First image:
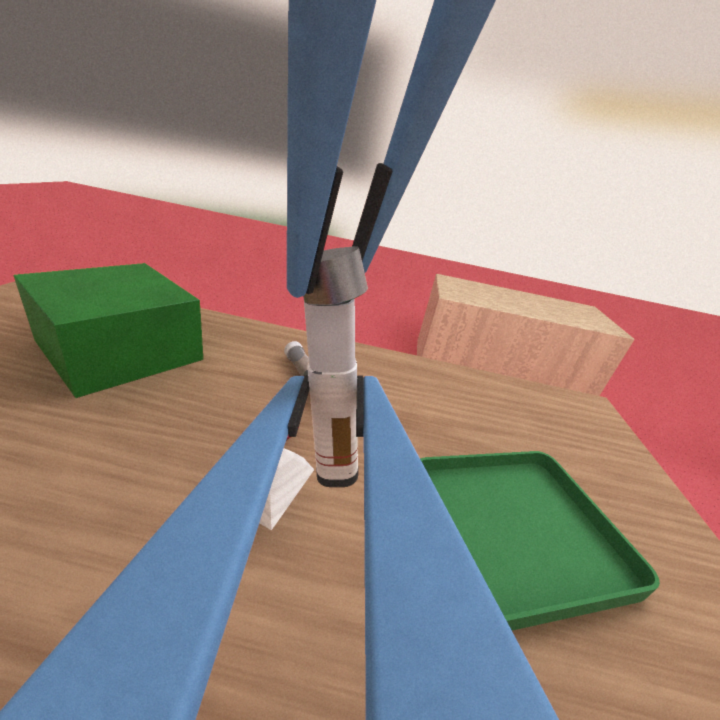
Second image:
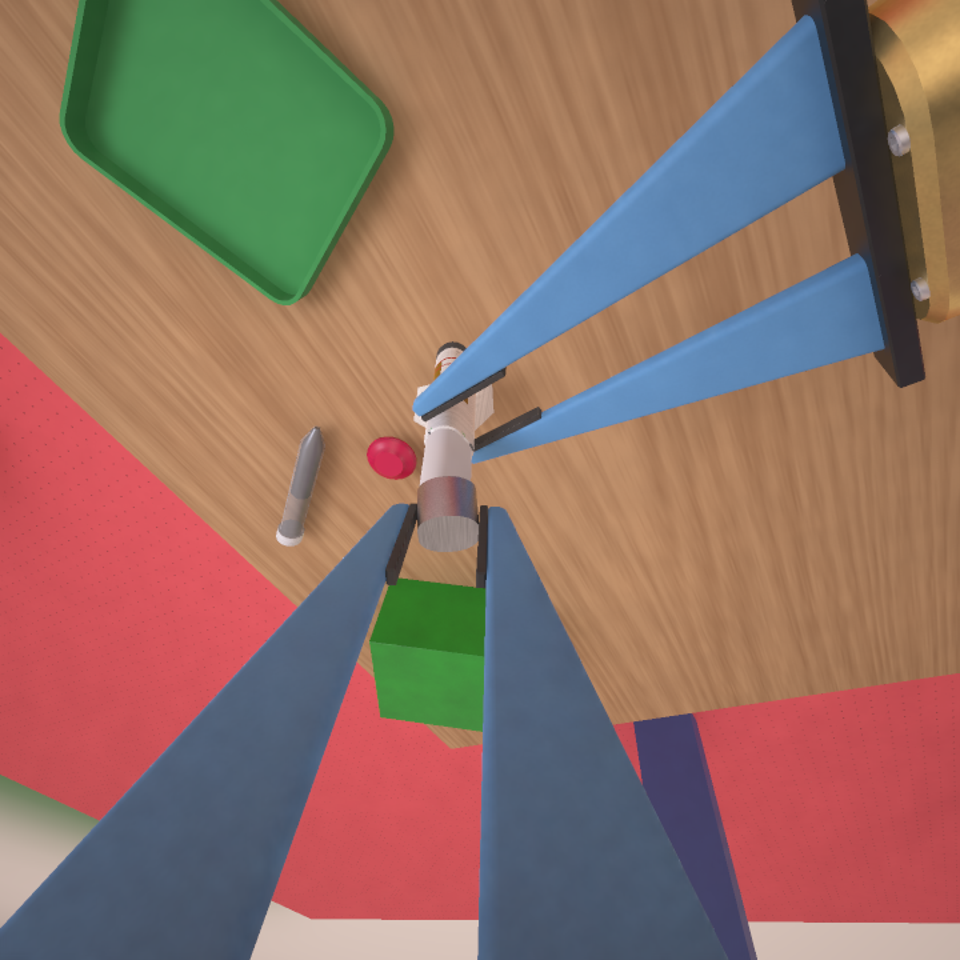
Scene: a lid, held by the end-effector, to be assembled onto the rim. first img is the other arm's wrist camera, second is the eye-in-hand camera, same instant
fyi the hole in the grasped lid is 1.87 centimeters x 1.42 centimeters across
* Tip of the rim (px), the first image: [329, 298]
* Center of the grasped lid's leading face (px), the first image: [336, 295]
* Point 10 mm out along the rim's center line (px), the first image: [327, 269]
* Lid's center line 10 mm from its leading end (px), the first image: [327, 264]
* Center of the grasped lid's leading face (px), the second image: [447, 496]
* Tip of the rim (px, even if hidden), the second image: [444, 499]
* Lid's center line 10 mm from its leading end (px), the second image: [448, 526]
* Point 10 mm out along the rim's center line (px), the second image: [442, 524]
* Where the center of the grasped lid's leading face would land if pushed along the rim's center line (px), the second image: [447, 490]
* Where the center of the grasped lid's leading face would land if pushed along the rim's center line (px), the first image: [336, 302]
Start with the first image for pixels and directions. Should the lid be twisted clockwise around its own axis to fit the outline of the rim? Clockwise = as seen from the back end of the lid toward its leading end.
No
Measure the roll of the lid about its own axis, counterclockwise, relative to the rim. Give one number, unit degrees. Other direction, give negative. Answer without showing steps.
-39
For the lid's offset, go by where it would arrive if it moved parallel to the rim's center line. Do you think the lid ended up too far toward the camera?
Yes
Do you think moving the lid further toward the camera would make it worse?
Yes
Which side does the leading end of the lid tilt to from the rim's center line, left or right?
Right
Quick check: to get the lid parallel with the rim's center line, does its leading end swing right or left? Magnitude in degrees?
Left, 12°
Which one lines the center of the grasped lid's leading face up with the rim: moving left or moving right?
Left
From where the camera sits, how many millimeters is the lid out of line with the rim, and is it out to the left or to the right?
2.2 mm, to the right
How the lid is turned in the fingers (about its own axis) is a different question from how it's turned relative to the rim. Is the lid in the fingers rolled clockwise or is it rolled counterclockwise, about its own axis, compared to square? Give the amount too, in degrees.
Clockwise, 1°
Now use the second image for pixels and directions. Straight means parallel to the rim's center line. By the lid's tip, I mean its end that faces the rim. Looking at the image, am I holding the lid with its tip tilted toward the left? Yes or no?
Yes
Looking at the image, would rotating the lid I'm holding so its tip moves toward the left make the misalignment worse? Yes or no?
Yes
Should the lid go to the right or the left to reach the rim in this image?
The left
